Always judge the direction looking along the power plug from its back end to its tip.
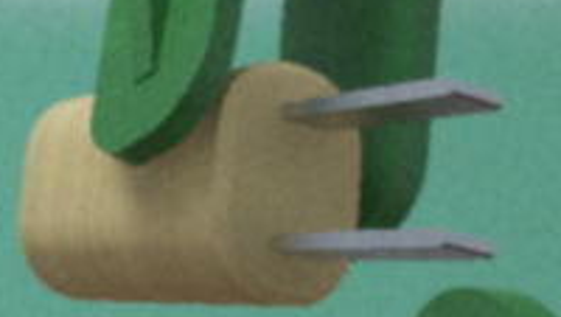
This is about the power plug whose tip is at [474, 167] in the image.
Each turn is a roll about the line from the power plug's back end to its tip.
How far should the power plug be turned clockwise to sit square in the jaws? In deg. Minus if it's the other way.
-17

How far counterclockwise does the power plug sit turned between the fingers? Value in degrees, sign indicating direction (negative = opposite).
-17
